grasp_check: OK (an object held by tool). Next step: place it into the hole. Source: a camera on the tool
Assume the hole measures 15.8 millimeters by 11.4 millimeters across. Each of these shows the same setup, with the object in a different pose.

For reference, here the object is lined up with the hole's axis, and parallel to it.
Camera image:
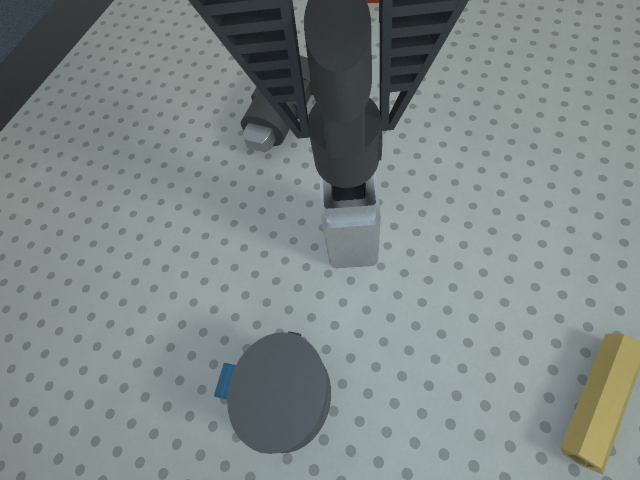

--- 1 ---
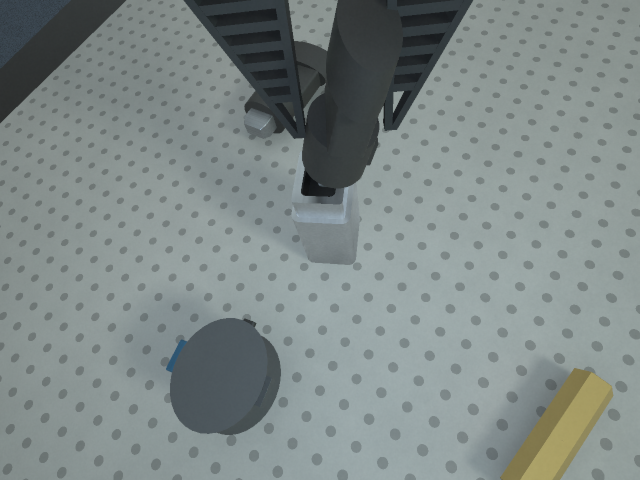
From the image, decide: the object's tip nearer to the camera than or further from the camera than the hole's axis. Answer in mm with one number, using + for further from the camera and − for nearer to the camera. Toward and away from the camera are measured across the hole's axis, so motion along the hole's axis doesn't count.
-1.1
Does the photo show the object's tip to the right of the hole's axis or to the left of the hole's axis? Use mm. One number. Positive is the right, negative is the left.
3.3
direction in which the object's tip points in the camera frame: [-0.13, 0.46, 0.88]

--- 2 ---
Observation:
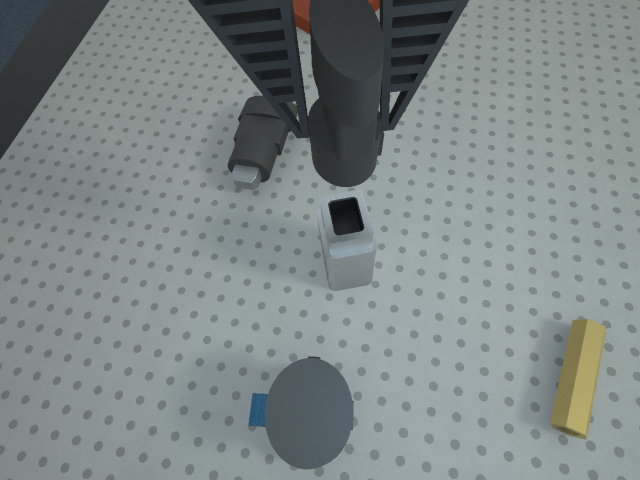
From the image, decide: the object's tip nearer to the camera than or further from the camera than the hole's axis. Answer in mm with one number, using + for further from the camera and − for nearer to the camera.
2.7
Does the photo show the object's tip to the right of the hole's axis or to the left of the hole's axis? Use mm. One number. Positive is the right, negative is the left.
-0.5
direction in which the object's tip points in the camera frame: [0.05, 0.41, 0.91]

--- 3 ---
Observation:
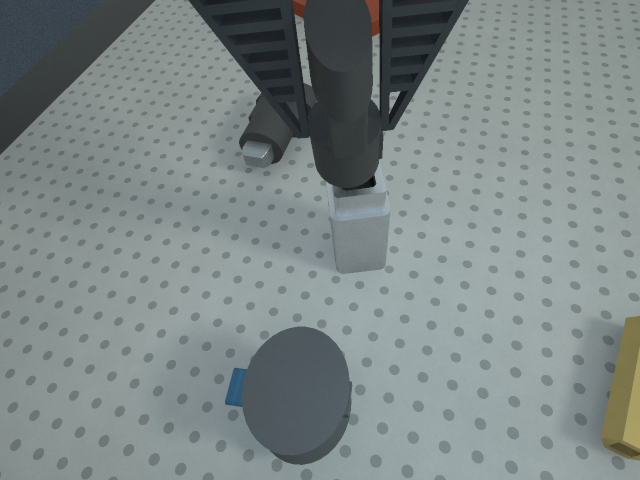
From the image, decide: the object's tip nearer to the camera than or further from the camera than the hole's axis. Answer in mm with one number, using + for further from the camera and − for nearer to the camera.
-3.3
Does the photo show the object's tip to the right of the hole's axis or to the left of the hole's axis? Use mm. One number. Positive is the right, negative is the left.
-3.1
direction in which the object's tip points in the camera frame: [0.10, 0.45, 0.89]

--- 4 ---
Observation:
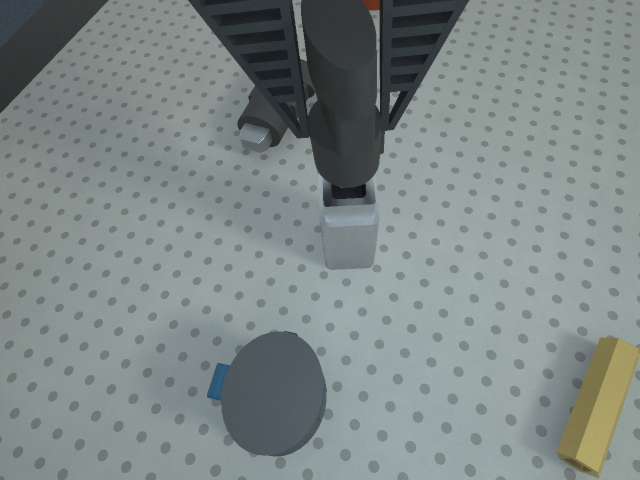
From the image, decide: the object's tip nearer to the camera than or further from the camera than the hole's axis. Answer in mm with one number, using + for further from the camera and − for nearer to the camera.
0.0
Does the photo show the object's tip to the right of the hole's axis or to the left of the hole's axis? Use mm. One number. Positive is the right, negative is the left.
0.0
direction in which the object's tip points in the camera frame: [0.10, 0.45, 0.89]

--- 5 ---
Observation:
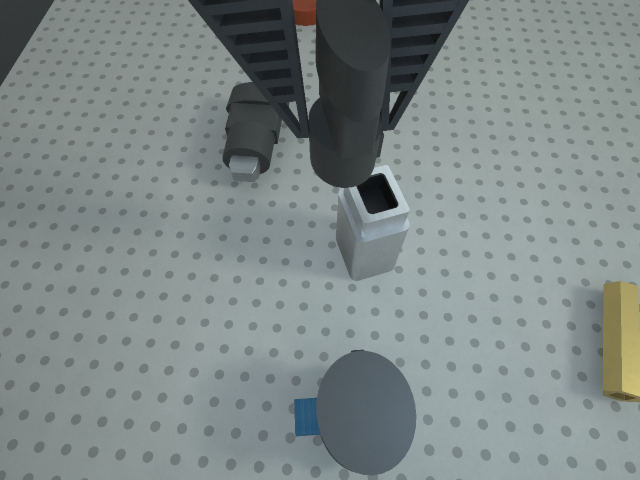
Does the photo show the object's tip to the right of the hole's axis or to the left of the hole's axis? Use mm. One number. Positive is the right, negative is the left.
-13.6
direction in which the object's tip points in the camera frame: [0.00, 0.45, 0.89]

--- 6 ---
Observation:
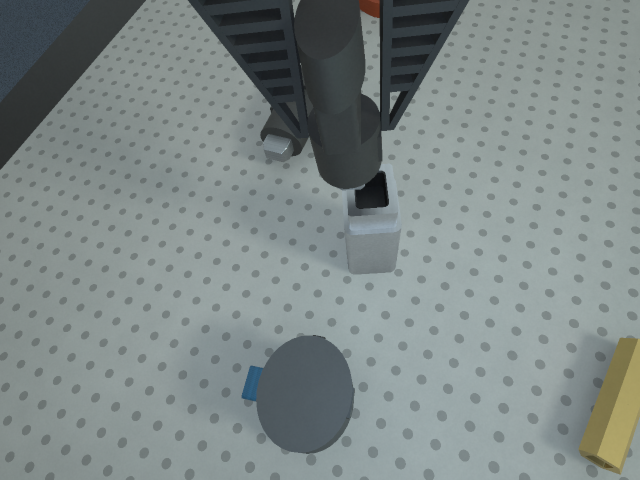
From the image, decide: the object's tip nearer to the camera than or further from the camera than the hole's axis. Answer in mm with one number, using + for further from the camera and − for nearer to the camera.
-2.8
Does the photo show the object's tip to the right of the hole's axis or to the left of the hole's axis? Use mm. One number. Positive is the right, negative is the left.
-6.7
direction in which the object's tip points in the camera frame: [0.16, 0.51, 0.84]

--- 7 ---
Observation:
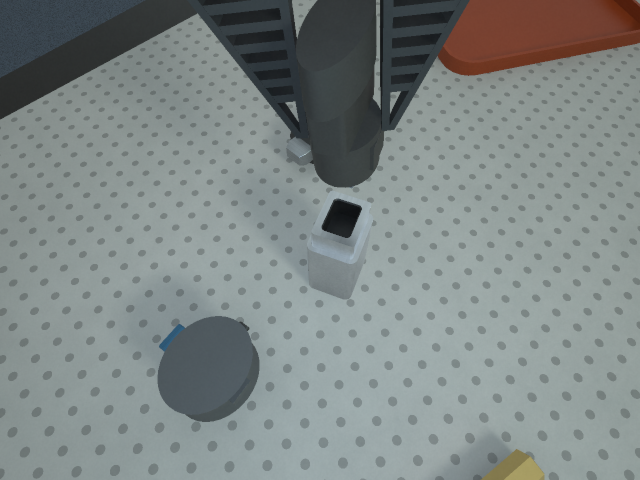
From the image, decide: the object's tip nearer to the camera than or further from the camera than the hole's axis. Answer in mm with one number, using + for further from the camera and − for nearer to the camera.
2.3
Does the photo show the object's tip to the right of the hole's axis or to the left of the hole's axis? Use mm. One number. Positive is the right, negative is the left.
0.7
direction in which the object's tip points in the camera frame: [0.10, 0.45, 0.89]
